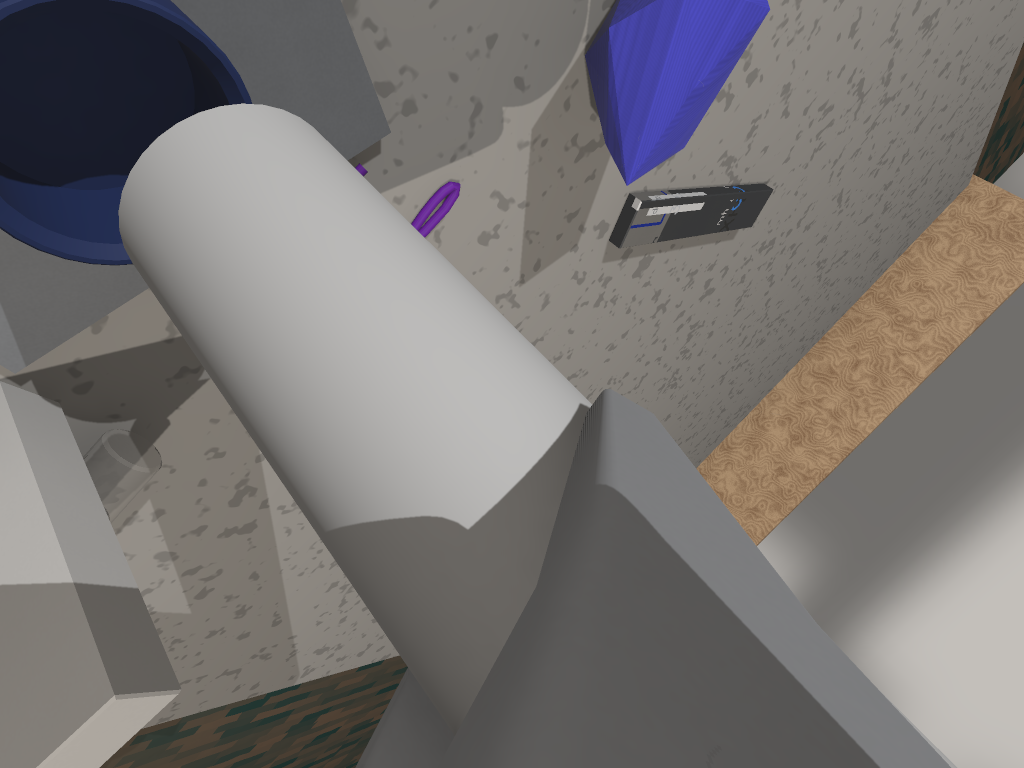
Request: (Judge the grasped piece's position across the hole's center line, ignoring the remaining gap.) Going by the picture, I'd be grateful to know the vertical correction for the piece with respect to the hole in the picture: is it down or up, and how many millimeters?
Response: Up, 9.6 mm
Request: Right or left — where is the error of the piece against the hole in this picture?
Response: Right
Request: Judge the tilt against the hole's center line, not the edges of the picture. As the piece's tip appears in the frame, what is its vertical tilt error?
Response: Tip tilted up
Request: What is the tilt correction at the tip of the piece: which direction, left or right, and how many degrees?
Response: Right, 2°
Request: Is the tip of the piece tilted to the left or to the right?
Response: The tip is tilted to the left.
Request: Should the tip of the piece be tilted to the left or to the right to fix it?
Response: The tip should be tilted to the right.
